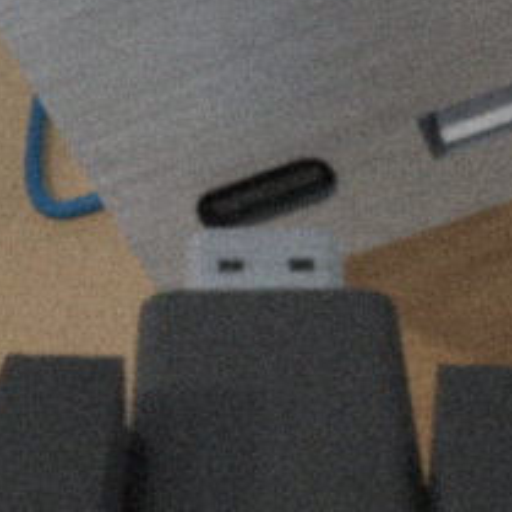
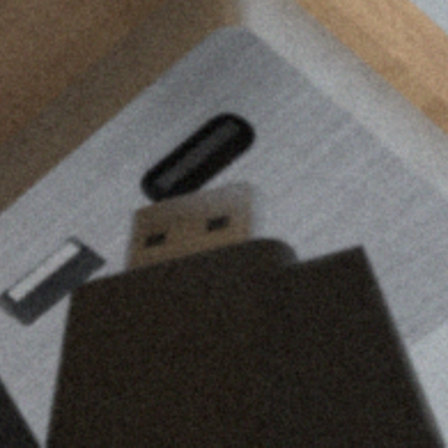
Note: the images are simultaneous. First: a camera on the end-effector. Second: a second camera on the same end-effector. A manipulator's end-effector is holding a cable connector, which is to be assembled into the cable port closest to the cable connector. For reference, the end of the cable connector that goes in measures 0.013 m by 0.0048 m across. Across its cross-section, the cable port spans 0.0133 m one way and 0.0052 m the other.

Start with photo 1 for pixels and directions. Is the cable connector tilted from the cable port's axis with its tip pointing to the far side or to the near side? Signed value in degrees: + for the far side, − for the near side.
+1

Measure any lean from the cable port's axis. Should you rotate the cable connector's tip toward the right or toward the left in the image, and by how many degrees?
Toward the right, 3°

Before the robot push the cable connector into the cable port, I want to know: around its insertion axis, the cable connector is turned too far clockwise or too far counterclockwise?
Too far clockwise

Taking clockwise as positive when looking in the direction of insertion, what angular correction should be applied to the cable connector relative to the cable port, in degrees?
-25°
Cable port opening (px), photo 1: (266, 196)
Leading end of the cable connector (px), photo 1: (264, 249)
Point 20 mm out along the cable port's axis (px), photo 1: (261, 359)
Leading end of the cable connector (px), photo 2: (198, 212)
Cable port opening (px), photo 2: (197, 160)
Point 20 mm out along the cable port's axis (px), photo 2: (196, 312)
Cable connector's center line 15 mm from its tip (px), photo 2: (191, 339)
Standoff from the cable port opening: 7.4 mm
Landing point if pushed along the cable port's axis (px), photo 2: (198, 161)
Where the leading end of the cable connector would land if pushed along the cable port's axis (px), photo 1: (265, 195)

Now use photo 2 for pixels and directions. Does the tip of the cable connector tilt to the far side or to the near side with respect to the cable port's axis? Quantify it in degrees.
2 degrees to the near side

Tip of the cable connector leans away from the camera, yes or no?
No
